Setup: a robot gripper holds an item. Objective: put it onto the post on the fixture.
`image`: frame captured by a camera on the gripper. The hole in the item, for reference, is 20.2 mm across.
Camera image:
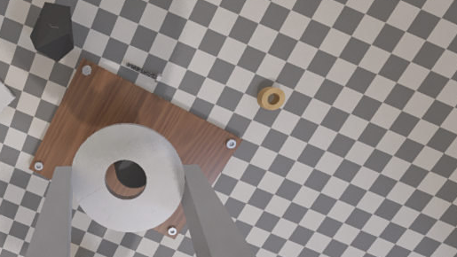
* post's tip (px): (135, 171)
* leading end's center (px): (126, 176)
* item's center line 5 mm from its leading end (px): (125, 179)
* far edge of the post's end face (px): (139, 186)
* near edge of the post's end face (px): (130, 157)
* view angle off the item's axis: 18°
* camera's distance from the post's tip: 17.1 cm
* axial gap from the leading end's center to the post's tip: 6.9 mm
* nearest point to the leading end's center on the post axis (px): (136, 176)
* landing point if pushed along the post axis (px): (124, 171)
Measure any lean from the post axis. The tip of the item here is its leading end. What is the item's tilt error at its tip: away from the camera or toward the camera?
The tip is off by 7° away from the camera.
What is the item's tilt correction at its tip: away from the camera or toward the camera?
The tip needs 7° toward the camera.
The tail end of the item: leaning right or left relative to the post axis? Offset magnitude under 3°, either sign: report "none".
left
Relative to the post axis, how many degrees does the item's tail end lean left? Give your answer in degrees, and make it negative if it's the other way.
9
